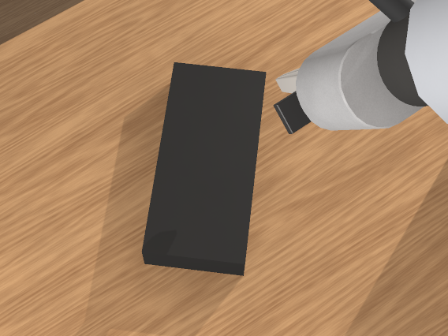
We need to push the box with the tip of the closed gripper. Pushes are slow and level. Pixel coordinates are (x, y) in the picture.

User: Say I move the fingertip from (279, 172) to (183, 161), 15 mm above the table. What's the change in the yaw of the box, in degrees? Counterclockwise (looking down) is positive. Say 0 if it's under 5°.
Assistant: 0
